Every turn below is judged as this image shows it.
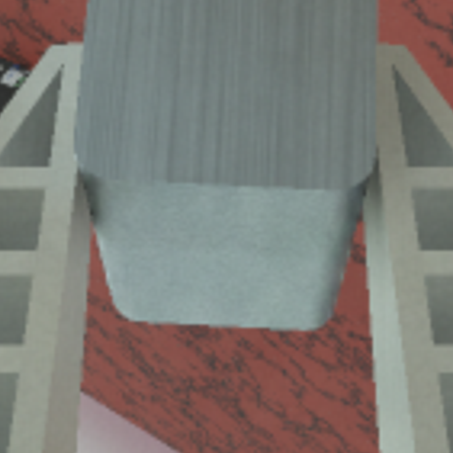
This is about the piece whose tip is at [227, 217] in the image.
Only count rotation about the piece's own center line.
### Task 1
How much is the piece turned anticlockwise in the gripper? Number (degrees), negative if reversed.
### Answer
-3
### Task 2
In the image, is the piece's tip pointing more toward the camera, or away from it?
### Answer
Away
